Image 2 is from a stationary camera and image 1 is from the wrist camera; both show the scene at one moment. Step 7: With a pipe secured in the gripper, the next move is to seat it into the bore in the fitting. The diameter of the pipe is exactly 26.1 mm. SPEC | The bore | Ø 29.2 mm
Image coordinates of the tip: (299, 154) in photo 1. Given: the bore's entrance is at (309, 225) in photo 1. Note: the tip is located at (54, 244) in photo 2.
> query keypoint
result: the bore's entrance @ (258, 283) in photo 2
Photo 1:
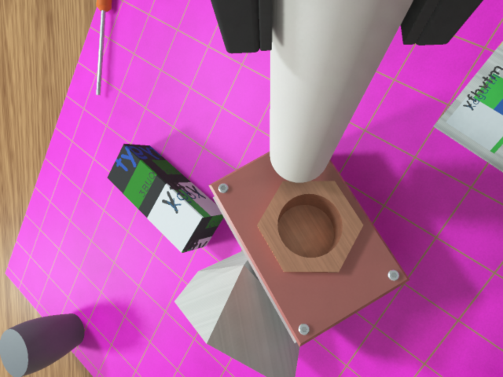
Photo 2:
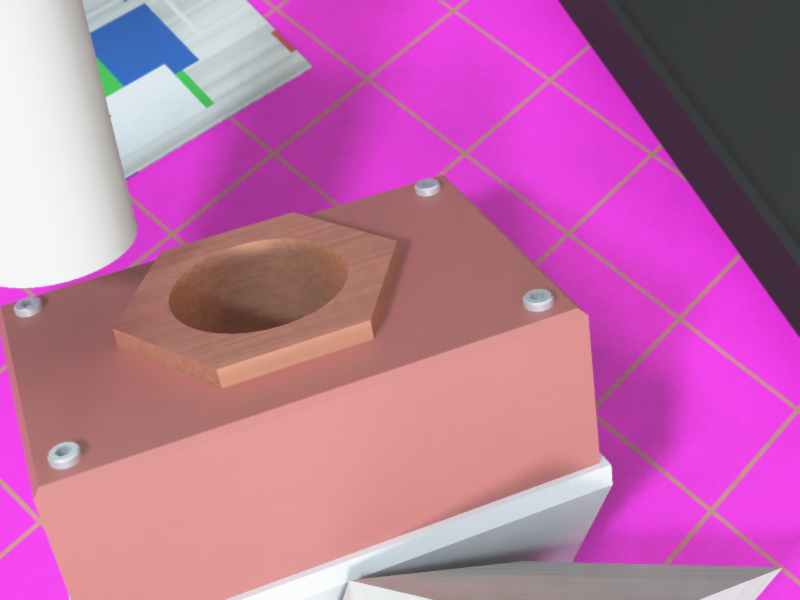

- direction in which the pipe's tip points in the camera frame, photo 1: [0.05, 0.21, 0.98]
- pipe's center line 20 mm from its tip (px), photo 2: (22, 128)
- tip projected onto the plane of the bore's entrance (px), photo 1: (297, 162)
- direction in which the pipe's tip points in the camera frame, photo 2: [0.11, 0.85, 0.52]
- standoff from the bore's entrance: 1.15 cm
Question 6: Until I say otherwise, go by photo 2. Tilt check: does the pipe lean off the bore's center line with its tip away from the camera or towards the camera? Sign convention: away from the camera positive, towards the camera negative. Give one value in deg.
1.0
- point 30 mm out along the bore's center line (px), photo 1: (317, 212)
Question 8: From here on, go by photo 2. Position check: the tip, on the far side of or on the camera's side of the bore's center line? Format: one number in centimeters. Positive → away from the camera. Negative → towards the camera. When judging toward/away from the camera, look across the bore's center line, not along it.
0.87
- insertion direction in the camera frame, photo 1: [0.05, 0.25, 0.97]
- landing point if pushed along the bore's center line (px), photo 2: (74, 305)
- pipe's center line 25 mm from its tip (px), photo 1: (304, 135)
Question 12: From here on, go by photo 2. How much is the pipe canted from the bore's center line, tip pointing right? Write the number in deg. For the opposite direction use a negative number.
-1.9
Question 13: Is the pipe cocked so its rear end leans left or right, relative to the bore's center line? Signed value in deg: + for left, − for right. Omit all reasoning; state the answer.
-1.9
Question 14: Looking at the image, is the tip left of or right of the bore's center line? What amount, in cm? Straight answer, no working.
2.91 cm left
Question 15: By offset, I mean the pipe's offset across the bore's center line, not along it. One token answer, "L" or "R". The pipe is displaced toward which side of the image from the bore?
L
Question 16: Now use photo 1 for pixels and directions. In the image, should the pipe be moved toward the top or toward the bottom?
Bottom
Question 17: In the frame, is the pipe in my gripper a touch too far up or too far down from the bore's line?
up
